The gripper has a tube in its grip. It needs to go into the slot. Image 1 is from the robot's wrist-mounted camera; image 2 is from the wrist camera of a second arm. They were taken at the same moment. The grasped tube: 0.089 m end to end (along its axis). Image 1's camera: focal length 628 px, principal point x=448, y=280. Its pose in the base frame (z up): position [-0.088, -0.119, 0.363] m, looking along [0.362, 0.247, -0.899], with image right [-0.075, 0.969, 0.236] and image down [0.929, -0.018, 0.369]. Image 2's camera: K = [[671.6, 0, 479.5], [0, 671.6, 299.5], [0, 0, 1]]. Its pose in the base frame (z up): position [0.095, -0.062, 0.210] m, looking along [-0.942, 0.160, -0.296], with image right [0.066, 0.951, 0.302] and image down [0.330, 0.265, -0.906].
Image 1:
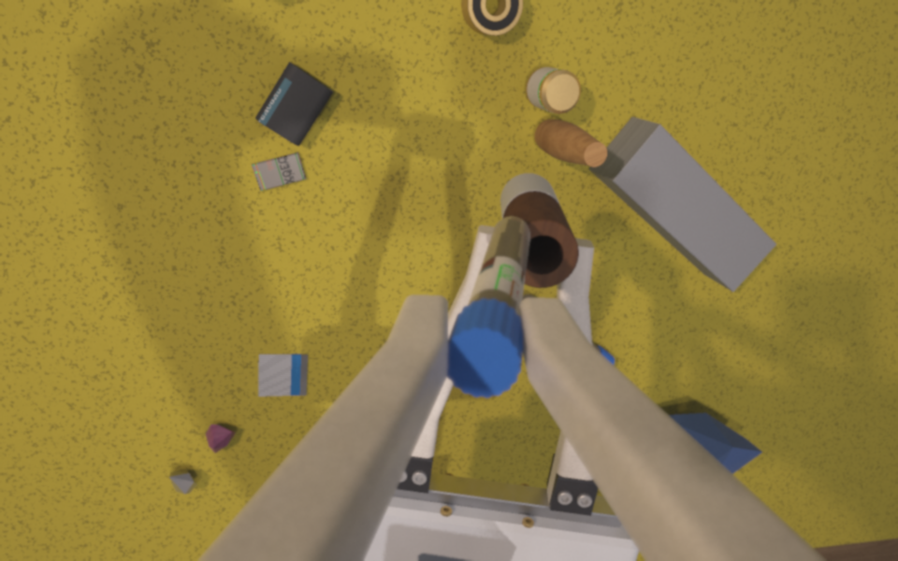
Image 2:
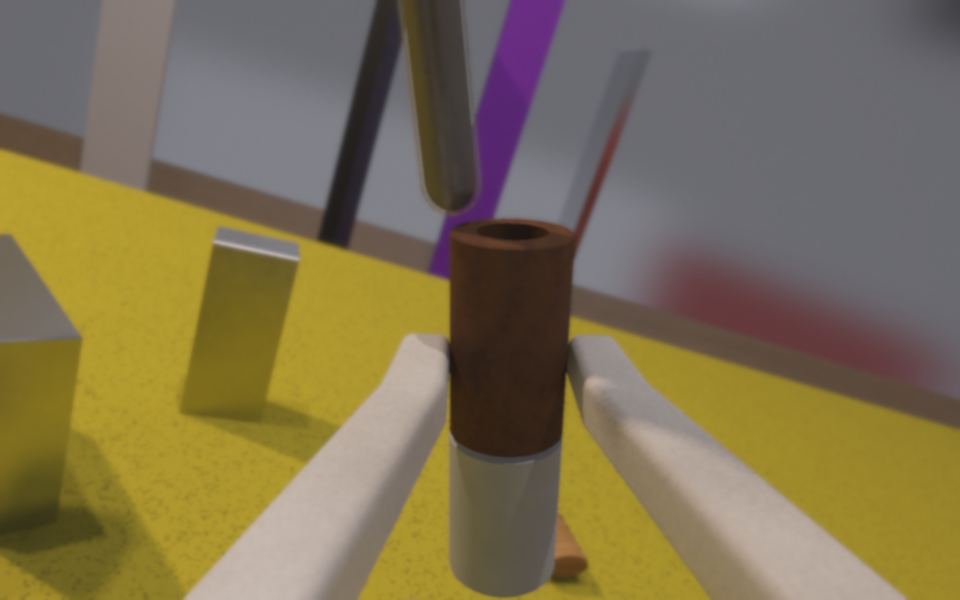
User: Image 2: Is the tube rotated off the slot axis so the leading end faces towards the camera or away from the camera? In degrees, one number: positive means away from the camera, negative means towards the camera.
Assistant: 0
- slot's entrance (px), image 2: x=512, y=231
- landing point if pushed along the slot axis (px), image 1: x=512, y=228
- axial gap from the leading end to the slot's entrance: 1.6 mm
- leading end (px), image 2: x=453, y=213
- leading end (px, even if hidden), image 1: x=512, y=230
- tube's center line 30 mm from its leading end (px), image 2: x=436, y=48
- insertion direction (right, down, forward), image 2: [-0.02, 0.94, 0.33]

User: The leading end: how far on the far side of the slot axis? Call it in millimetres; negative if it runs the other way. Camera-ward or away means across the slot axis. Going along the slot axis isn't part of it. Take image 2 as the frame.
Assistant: +7.0
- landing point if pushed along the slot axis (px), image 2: x=453, y=221
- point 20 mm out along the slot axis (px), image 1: x=548, y=277
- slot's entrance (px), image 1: x=542, y=255

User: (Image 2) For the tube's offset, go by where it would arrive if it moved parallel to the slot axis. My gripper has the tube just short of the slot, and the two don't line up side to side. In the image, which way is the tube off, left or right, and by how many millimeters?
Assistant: Left, 11.1 mm

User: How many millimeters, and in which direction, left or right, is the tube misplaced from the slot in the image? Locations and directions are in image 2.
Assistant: 11.1 mm, left
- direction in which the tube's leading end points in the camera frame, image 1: [0.16, -0.35, 0.92]

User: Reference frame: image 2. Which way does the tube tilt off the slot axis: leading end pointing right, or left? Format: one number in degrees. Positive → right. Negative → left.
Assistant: +6

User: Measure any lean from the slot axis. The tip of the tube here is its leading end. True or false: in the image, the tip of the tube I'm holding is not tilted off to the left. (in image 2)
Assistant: True
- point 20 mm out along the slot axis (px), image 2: x=516, y=118

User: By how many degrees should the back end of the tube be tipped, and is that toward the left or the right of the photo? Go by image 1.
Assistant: 6°, toward the right.
